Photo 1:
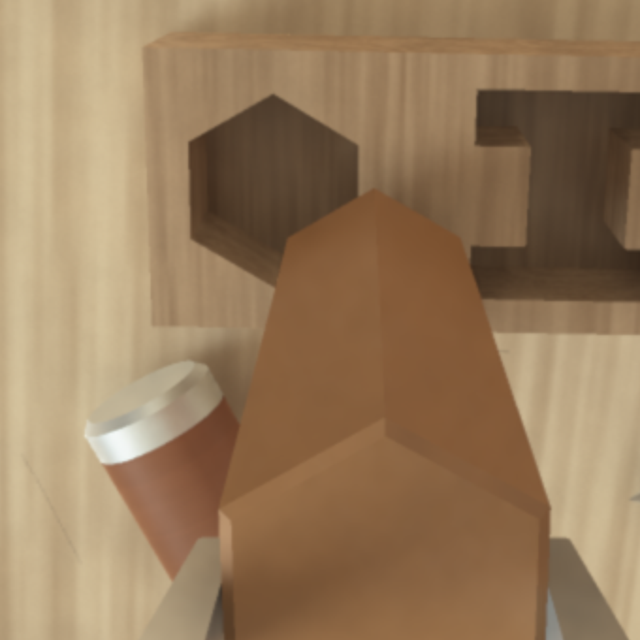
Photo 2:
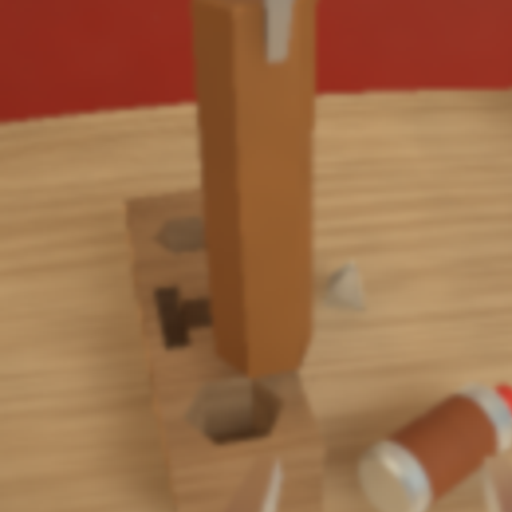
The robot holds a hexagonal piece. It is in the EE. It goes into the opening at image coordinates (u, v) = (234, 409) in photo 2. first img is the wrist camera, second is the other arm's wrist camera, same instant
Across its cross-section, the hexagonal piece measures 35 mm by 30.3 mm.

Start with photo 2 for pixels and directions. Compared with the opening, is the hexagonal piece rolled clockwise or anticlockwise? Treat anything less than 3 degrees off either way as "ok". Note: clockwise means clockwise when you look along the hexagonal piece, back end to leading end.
ok
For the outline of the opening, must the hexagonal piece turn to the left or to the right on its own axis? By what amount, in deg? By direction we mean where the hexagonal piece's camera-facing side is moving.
1 degree left
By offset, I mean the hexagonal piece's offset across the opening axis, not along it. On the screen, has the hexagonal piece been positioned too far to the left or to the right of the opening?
It has been positioned too far to the right.
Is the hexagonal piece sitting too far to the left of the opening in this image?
No
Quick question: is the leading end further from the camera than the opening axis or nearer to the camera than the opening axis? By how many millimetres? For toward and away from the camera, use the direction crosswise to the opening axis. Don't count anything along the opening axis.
20.7 mm further
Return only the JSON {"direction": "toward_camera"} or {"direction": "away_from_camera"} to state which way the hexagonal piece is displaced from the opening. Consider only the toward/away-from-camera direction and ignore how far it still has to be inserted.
{"direction": "away_from_camera"}
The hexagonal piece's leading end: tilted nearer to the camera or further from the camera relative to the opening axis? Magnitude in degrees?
1 degree nearer
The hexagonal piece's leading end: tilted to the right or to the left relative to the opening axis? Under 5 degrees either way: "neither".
neither
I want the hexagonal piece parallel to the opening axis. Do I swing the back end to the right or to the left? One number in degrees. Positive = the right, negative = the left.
1
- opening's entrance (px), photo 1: (273, 192)
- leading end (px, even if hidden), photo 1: (374, 284)
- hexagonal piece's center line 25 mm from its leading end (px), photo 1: (375, 320)
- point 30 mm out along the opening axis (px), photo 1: (260, 226)
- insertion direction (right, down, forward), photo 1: [0.00, -0.33, 0.94]
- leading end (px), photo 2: (264, 348)
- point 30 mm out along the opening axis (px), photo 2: (230, 341)
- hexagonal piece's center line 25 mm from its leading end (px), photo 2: (262, 291)
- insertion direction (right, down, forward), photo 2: [-0.07, 0.74, 0.67]
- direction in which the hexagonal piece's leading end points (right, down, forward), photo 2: [-0.05, 0.75, 0.66]
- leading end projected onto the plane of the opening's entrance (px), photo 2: (264, 367)
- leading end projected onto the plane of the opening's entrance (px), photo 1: (374, 273)
